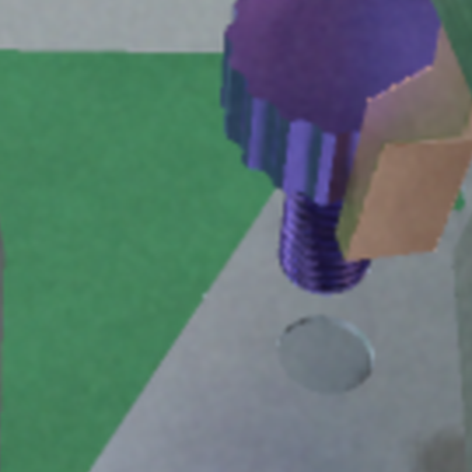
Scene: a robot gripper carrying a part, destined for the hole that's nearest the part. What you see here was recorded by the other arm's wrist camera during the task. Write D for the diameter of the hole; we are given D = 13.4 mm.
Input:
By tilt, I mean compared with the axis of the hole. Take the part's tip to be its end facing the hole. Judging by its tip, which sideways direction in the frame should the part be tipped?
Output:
Left
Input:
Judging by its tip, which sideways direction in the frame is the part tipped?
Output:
Right
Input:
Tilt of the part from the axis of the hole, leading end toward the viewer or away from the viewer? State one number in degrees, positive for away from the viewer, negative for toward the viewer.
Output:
+2
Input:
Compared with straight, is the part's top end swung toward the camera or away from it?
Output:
The top end is swung toward the camera.
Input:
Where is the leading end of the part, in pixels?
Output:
(324,260)
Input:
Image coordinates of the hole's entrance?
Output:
(325,353)
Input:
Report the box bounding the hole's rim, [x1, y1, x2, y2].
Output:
[277, 315, 374, 393]
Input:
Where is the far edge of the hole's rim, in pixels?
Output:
(334,317)
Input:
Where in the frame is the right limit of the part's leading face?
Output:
(368,269)
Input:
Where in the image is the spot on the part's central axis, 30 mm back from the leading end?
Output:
(348,94)
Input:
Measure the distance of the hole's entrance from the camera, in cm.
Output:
22.7 cm
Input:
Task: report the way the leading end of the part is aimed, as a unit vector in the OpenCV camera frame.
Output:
[0.01, 0.58, 0.82]
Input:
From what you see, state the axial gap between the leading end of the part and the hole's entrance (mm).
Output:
20 mm
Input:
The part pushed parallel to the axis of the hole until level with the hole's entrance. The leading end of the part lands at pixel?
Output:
(302,351)
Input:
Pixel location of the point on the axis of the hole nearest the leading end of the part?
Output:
(349,263)
